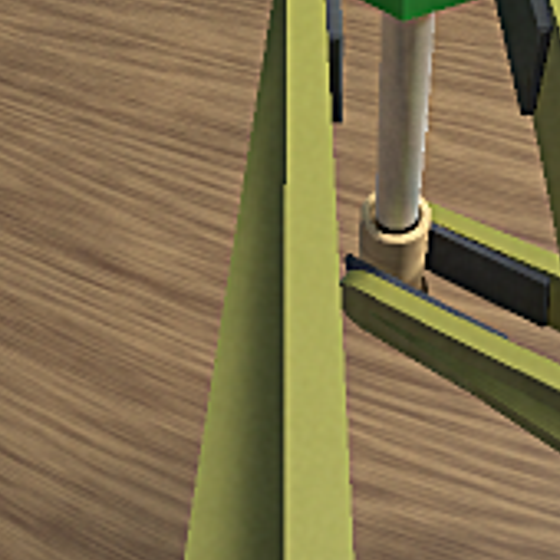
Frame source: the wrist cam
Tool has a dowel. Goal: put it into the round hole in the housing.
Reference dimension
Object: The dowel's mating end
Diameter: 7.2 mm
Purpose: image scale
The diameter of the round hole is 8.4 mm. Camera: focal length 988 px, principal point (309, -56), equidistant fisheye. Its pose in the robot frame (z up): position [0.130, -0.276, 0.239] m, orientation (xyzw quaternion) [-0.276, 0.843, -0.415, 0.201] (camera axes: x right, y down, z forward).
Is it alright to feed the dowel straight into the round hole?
Yes. It's lined up and straight, so guide it straight in.
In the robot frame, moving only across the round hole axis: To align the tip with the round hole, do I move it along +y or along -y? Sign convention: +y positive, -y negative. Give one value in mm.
-0.2
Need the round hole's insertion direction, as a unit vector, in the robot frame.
[0.12, 0.00, -0.99]
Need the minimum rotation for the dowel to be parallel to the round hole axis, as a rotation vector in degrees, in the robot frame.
[0, -1, 0]
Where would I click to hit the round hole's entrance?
(395, 213)
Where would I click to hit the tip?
(396, 214)
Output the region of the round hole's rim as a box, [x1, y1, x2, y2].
[370, 193, 420, 233]
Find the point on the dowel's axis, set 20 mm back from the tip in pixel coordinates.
(401, 140)
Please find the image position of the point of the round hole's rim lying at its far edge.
(397, 193)
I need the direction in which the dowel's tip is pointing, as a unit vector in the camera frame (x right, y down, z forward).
[0.03, 0.77, 0.64]
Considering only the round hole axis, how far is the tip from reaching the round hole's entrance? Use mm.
0.2 mm
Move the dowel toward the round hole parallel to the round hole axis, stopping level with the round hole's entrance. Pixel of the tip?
(396, 215)
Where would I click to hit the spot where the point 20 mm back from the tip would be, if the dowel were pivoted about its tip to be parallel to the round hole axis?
(402, 140)
